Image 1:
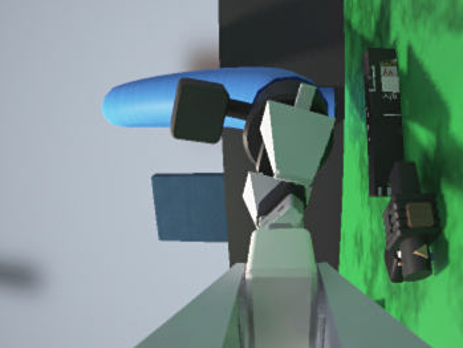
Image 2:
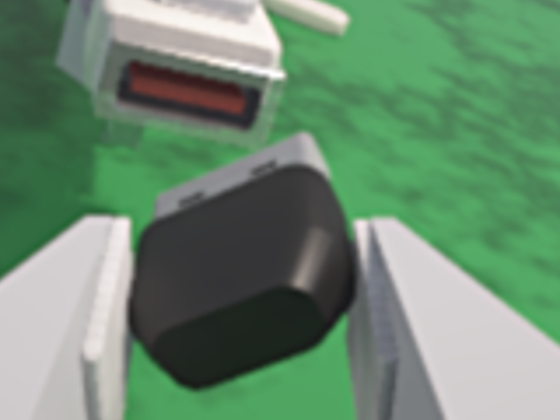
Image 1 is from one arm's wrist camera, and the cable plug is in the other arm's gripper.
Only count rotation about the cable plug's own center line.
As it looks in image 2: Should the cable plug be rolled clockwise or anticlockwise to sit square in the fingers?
Clockwise
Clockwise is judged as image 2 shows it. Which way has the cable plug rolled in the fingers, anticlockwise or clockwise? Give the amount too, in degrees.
26.6 degrees anticlockwise
